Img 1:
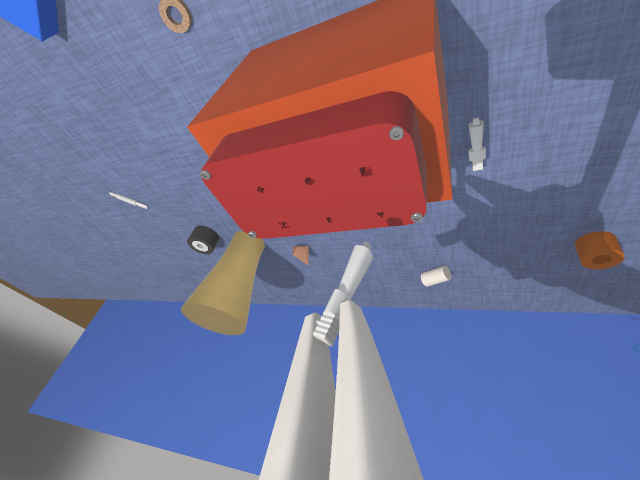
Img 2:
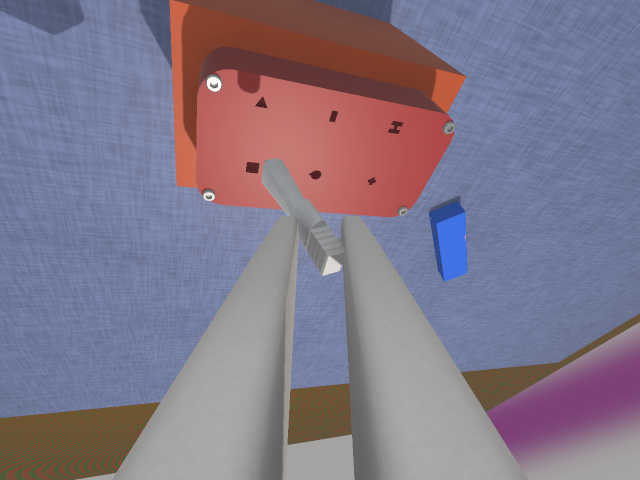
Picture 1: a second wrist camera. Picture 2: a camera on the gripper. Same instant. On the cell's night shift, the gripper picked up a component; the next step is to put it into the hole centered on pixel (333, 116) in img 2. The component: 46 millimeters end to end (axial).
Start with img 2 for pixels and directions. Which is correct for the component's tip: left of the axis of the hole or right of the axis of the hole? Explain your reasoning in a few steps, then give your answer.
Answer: Leading end at (267, 164), hole at (333, 116)
Gap along the axis ≈ 27.2 mm
Pushed straight in, it lands at (260, 127)
Its miss has a component of 72.2 px left
Scale that way ≈ 2.53 px/mm
Offset = 72.2 / 2.53 = 28.5 mm
=> left

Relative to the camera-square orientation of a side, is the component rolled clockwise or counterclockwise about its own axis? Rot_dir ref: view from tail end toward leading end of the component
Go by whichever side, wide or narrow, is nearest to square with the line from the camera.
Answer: clockwise

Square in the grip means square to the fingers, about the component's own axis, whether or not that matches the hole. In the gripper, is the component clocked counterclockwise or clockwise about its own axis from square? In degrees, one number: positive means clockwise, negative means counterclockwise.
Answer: 12

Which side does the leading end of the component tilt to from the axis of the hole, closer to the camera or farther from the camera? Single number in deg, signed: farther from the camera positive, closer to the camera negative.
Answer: -7
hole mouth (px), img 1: (329, 220)
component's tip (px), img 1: (367, 244)
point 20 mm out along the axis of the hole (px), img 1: (321, 248)
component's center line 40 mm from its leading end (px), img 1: (329, 325)
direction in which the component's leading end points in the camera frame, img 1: [0.43, -0.77, 0.46]
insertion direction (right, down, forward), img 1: [0.21, -0.76, 0.61]
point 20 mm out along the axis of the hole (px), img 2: (346, 141)
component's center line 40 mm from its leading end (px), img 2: (322, 246)
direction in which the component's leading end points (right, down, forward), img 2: [-0.46, -0.67, 0.58]
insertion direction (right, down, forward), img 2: [-0.21, -0.70, 0.68]
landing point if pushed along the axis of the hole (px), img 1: (374, 201)

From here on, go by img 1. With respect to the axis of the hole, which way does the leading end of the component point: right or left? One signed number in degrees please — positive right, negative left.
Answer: 13

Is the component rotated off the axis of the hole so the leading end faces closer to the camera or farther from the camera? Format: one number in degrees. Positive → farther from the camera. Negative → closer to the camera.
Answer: -8

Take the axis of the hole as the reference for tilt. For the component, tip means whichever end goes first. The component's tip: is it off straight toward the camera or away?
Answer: Toward, by 8°.
